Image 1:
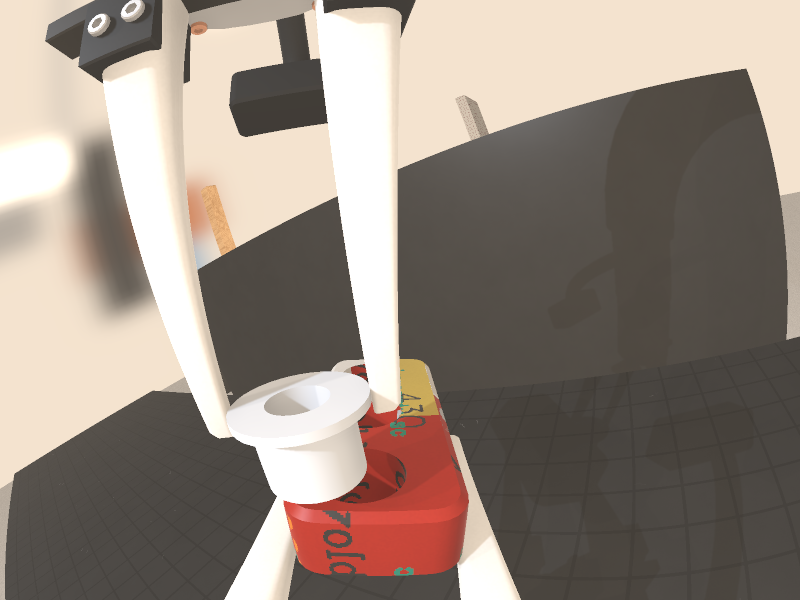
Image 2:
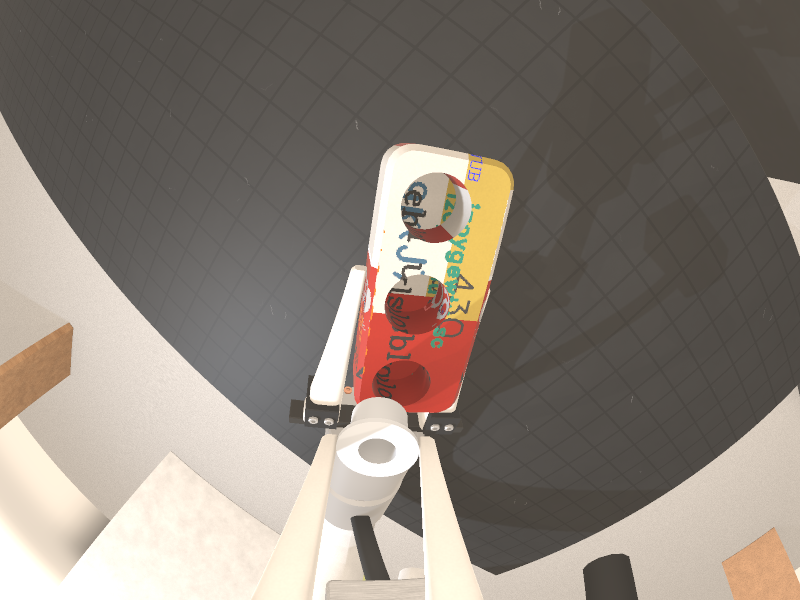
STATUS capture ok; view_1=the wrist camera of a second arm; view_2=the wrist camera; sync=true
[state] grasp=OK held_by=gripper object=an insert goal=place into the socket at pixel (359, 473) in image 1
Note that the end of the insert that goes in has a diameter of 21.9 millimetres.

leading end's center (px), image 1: (317, 471)
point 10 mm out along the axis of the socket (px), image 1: (357, 440)
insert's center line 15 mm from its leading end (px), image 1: (300, 412)
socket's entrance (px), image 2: (401, 384)
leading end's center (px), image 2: (379, 418)
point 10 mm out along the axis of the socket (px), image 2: (405, 400)
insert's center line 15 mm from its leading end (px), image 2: (377, 445)
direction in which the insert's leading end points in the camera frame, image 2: [0.00, -0.41, 0.91]
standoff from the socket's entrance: 9 mm
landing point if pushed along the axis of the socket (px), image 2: (377, 404)
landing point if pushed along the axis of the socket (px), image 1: (321, 500)
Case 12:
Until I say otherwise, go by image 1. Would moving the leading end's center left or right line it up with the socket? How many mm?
right, 10 mm
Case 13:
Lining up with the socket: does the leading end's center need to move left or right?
right
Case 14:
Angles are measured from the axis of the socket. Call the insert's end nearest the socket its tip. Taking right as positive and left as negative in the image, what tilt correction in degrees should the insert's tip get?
-8°
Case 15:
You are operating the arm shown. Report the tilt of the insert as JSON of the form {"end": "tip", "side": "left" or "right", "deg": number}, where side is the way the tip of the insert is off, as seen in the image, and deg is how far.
{"end": "tip", "side": "right", "deg": 8}
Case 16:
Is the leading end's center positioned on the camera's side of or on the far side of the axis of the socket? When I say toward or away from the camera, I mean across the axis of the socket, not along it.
camera's side
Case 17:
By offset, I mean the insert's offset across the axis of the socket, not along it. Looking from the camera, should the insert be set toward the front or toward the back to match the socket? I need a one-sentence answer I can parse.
It should be set toward the back.
